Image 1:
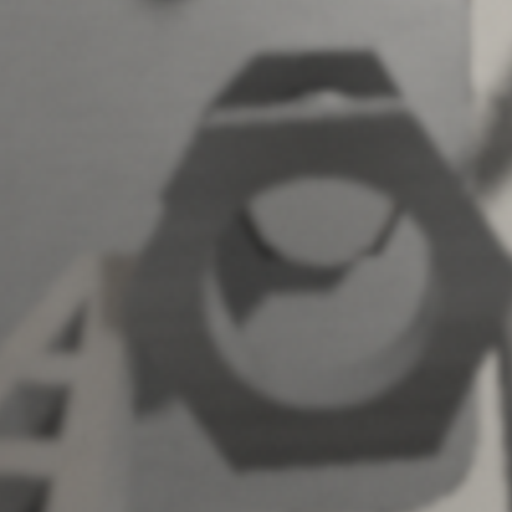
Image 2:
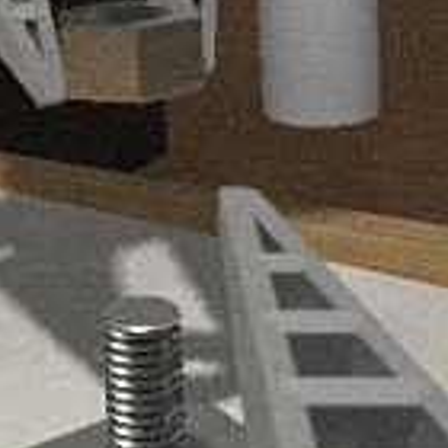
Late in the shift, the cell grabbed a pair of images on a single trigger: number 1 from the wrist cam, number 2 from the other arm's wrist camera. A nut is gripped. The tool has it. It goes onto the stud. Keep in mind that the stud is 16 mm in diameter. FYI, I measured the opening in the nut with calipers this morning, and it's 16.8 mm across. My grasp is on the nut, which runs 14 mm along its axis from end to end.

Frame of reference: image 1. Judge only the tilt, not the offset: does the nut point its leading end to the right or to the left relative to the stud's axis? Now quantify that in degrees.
0 deg
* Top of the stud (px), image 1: [320, 193]
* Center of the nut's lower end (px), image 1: [321, 264]
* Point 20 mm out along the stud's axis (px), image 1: [321, 220]
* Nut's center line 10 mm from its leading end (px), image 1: [321, 286]
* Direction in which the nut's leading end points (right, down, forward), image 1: [0.00, -0.01, 1.00]
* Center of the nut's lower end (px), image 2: [130, 84]
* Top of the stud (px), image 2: [140, 311]
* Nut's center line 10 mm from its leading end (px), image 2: [128, 32]
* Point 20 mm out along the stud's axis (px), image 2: [136, 214]
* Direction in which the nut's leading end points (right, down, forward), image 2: [0.05, 0.98, 0.19]
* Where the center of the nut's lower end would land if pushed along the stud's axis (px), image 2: [141, 310]
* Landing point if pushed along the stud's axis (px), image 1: [318, 193]
